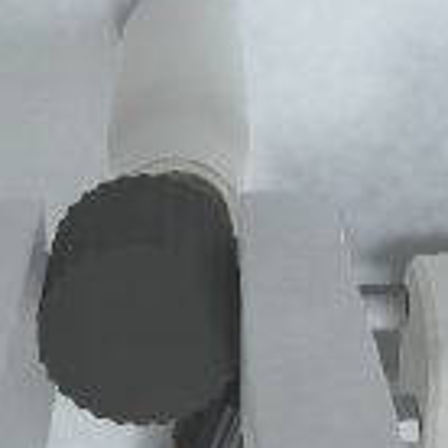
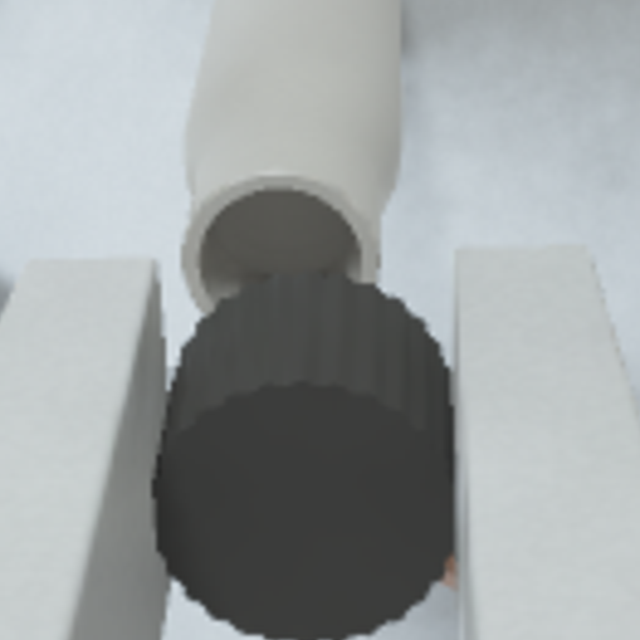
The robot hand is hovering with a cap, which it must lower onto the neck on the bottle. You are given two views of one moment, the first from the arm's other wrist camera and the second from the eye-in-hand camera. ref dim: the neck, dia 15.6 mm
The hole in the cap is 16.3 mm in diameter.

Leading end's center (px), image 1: (145, 261)
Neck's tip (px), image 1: (175, 221)
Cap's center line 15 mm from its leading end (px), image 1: (140, 332)
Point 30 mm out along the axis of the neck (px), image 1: (171, 351)
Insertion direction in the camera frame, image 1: [0.06, -0.50, 0.87]
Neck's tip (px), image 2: (280, 264)
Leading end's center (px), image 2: (312, 399)
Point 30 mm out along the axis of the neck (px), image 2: (259, 460)
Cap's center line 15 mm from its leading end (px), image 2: (304, 508)
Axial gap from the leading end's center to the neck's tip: 16.3 mm
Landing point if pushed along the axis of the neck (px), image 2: (319, 298)
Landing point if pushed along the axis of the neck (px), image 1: (150, 197)
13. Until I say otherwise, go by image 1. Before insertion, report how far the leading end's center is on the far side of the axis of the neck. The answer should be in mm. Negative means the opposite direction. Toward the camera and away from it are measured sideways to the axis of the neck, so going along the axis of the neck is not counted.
-2.8
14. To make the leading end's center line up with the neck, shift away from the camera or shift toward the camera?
Away
